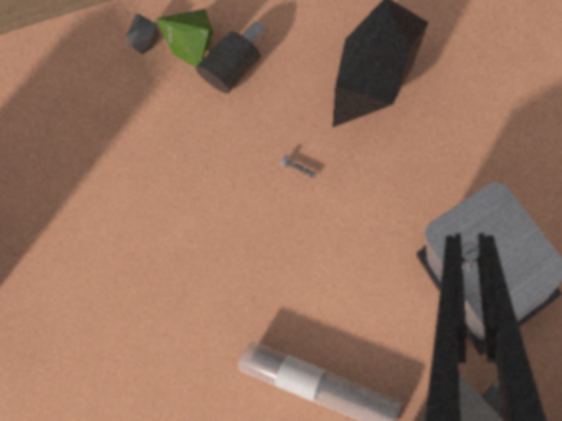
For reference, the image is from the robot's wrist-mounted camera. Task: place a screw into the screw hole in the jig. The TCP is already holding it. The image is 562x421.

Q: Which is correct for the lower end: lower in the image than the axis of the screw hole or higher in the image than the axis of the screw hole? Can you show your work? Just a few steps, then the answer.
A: Lower end at (467, 267), screw hole at (469, 247)
Gap along the axis ≈ 15.1 mm
Pushed straight in, it lands at (465, 277)
Its miss has a component of 30.1 px down in the image
Scale that way ≈ 2.84 px/mm
Offset = 30.1 / 2.84 = 10.6 mm
Answer: lower

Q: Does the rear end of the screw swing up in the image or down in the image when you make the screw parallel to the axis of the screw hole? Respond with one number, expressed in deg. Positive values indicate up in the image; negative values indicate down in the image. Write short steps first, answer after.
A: Lower end at (467, 267)
10 mm back along its center line: (469, 259)
If it were straight, that would be at (469, 259)
The difference has a component of 0.0 px up in the image
At about 3.25 px/mm, that's 0.0 / 3.25 = 0.0 mm
Its rear end leans asin(0.0 / 10) = 0° that way
Answer: 0
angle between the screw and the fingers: 51 degrees
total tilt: 0 degrees
